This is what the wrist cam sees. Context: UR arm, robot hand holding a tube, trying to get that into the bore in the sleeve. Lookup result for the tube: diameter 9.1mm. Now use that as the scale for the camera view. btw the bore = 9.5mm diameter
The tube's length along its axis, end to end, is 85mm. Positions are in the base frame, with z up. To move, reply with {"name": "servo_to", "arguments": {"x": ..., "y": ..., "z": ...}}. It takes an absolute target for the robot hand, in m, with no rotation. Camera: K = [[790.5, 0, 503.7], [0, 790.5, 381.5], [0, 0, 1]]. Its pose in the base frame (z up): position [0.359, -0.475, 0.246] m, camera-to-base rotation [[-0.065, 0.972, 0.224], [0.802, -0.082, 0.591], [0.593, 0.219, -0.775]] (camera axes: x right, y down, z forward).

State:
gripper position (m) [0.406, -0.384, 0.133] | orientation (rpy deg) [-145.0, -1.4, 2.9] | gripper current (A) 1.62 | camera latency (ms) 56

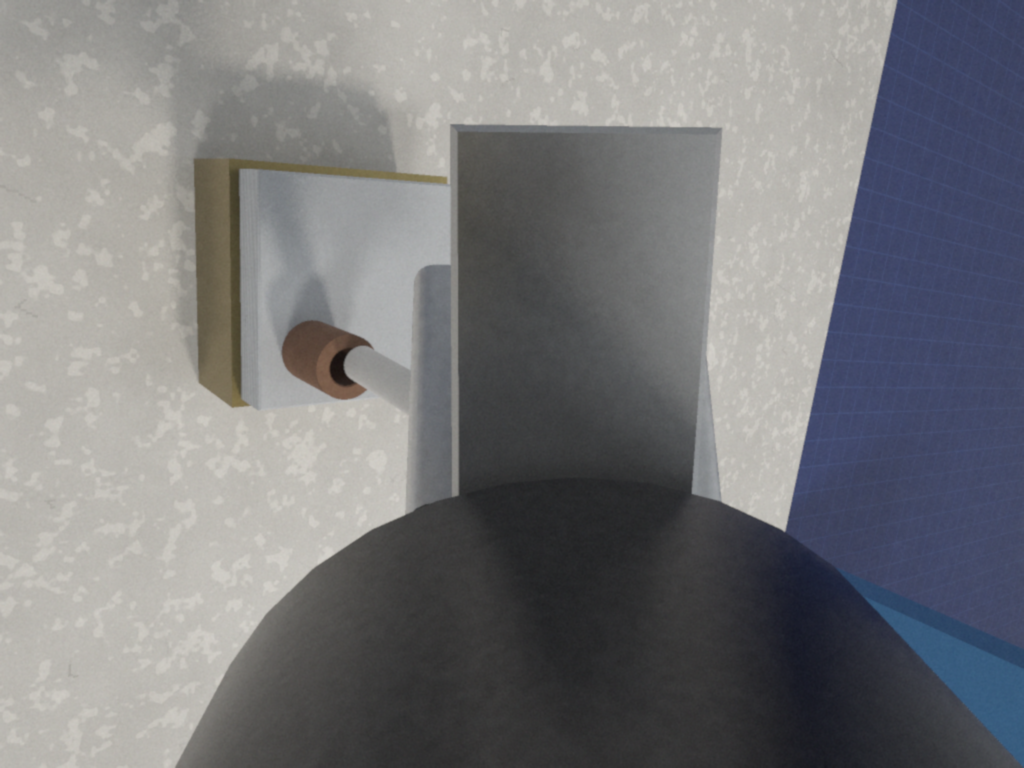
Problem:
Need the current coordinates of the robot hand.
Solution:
[0.406, -0.384, 0.133]

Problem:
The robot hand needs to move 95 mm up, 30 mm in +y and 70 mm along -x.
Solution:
{"name": "servo_to", "arguments": {"x": 0.336, "y": -0.354, "z": 0.228}}
